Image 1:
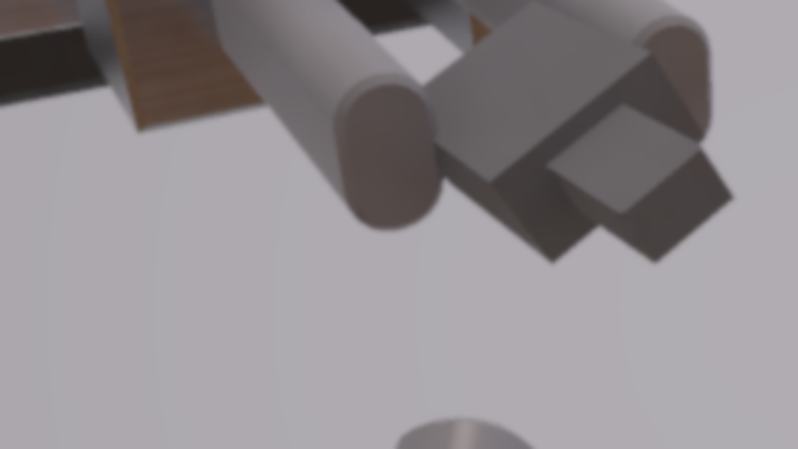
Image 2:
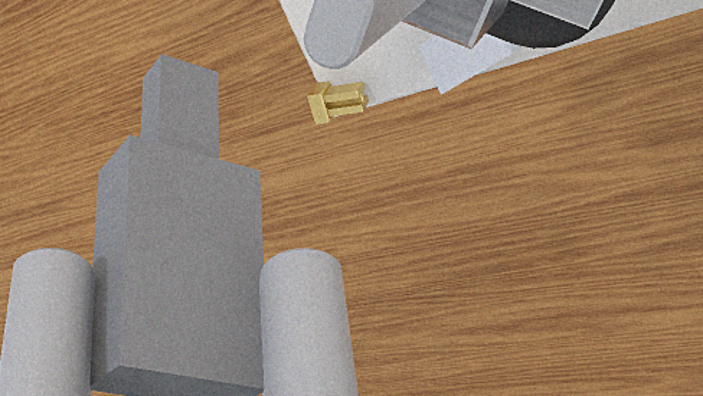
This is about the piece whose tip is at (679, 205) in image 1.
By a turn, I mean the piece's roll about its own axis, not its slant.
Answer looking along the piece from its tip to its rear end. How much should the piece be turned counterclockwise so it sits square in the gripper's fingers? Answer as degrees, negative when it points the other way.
-26.5
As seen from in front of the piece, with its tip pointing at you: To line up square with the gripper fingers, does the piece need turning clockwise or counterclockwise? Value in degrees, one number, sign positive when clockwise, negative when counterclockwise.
26.5
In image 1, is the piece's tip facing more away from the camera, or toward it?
toward
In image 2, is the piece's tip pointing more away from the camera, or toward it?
away
